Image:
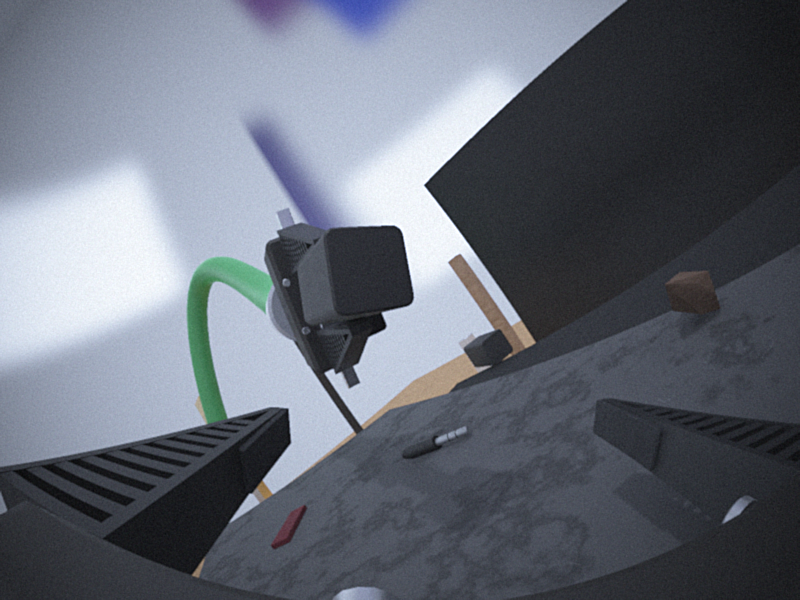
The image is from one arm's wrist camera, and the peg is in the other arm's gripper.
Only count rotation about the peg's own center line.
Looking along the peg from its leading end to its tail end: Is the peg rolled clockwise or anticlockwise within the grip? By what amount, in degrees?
clockwise, 14 degrees
